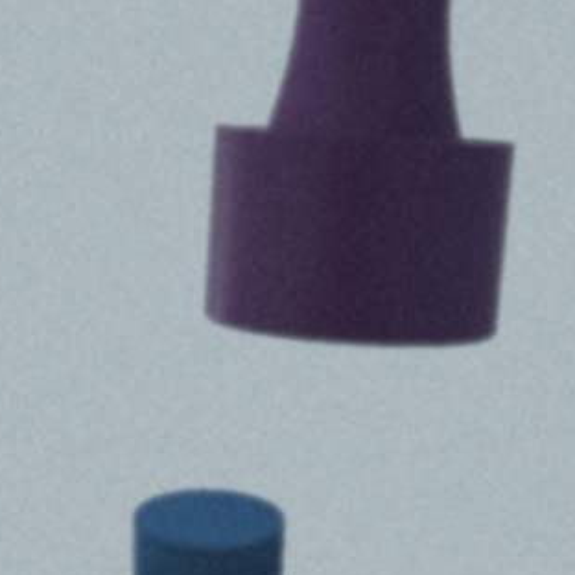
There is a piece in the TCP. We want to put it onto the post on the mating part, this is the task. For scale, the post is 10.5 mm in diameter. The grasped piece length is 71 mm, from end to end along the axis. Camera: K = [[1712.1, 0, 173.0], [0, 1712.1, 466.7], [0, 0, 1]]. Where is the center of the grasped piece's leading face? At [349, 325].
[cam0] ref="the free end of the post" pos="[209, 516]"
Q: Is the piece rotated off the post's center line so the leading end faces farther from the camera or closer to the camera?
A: Closer
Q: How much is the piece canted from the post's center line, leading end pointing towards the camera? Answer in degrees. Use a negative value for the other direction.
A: 8.4
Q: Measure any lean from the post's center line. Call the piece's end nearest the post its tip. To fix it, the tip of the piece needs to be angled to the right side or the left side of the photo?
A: It needs to be angled to the right side.
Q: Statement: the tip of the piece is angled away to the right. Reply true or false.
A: false
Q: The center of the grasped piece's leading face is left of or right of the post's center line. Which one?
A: Right
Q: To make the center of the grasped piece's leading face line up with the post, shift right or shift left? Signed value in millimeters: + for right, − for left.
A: -9.2
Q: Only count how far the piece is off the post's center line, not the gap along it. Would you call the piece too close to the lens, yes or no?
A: No
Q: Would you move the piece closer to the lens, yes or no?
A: Yes
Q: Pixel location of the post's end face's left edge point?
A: [133, 513]
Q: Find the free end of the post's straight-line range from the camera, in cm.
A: 11.8 cm
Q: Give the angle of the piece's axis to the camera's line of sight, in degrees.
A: 82.6
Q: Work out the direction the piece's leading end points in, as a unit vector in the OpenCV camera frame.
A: [-0.06, 0.97, 0.22]
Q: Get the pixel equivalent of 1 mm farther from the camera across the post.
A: 5.6
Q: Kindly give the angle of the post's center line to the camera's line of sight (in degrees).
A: 67.6
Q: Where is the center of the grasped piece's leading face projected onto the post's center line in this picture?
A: [213, 354]
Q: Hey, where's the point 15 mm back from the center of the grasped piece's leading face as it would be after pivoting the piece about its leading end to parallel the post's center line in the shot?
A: [360, 111]
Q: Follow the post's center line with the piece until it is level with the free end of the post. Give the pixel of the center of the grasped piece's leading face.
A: [340, 479]
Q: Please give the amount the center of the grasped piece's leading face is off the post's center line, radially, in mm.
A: 12.3
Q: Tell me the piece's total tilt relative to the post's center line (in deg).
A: 8.6
